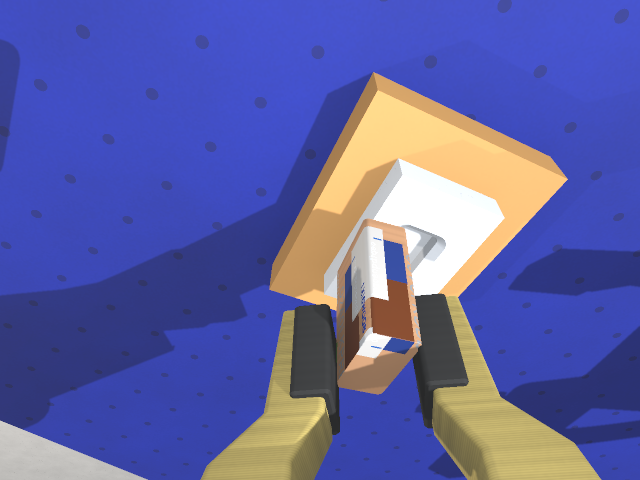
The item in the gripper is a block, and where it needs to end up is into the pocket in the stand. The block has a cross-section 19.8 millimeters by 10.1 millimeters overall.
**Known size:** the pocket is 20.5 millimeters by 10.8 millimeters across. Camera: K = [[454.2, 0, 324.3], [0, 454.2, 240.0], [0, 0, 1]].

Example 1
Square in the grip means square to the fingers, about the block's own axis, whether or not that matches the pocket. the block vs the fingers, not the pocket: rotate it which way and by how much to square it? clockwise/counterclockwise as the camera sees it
counterclockwise, 25°
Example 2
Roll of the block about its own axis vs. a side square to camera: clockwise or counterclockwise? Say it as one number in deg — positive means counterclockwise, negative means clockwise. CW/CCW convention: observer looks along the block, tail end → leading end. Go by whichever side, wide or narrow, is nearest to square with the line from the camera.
-24
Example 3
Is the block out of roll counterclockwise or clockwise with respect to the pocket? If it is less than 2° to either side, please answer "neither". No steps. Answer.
Counterclockwise
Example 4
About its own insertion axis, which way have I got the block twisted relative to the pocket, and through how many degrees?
Counterclockwise, through 7 degrees.
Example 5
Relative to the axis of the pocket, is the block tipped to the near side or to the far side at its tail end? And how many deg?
4° to the far side
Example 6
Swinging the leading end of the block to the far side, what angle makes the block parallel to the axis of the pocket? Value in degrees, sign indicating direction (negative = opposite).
4
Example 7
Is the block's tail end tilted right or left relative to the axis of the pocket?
Left
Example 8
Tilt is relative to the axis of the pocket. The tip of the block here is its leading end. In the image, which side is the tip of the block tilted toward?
Right
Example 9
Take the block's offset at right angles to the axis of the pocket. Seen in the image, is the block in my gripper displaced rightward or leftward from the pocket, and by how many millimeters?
Leftward, 6.7 mm
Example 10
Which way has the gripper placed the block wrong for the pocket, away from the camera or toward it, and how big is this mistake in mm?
Toward the camera, 8.8 mm.
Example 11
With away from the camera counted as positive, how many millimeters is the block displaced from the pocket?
-8.8 mm
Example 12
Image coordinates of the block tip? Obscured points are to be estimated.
(369, 252)
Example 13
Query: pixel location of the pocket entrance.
(399, 265)
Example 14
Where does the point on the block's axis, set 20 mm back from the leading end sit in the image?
(373, 322)
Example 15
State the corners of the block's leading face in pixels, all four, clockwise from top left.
(364, 217), (407, 228), (373, 283), (335, 274)
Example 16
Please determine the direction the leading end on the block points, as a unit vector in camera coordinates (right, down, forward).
[0.03, -0.69, 0.72]
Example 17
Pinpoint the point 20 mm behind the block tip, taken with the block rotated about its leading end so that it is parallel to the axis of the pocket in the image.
(377, 317)
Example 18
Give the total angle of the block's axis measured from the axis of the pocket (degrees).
5
